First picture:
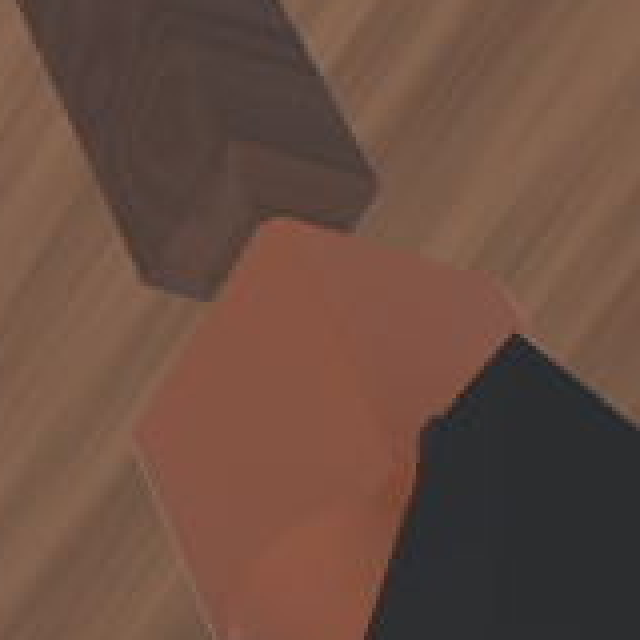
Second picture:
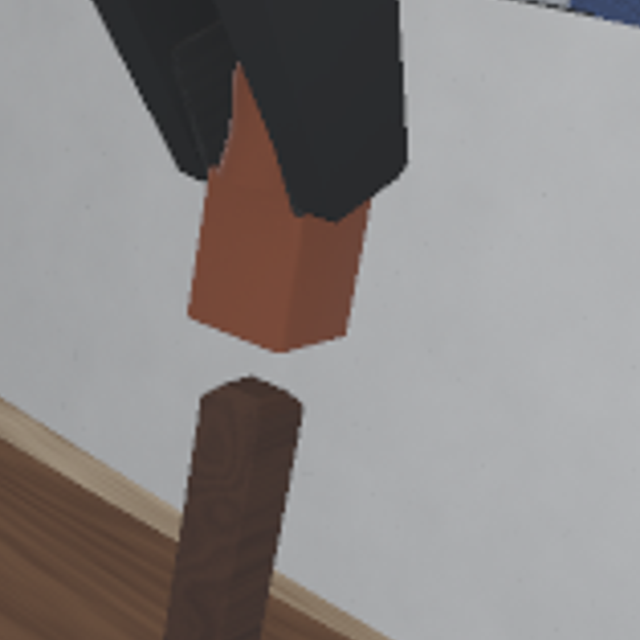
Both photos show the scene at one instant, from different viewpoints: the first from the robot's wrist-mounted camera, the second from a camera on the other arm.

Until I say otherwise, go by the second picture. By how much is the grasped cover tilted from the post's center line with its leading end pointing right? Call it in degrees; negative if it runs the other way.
0
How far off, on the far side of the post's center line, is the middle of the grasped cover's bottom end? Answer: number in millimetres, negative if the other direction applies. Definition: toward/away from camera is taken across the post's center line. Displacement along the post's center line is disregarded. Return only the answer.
-0.3
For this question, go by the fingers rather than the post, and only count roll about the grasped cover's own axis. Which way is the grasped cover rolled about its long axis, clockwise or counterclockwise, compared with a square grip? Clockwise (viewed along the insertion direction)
counterclockwise
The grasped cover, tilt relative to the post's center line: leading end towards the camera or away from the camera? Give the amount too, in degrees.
0°
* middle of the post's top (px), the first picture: [273, 257]
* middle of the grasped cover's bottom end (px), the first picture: [317, 360]
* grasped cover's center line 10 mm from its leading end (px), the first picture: [377, 480]
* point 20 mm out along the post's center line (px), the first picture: [390, 491]
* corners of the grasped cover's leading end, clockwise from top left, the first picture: [266, 209], [511, 279], [364, 498], [120, 442]
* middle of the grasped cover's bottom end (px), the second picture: [267, 326]
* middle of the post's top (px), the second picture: [255, 387]
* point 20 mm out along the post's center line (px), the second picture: [279, 245]
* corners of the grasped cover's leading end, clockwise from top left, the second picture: [182, 316], [256, 301], [349, 336], [278, 355]
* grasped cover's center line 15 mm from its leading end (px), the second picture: [285, 218]
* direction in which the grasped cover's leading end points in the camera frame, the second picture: [-0.16, 0.94, 0.29]
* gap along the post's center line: 8.8 mm
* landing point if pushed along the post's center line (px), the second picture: [256, 388]
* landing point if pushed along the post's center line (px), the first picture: [268, 260]
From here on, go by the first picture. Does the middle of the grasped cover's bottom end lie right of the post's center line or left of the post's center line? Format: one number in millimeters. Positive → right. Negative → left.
-0.4
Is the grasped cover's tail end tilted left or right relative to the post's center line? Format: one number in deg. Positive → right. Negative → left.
0
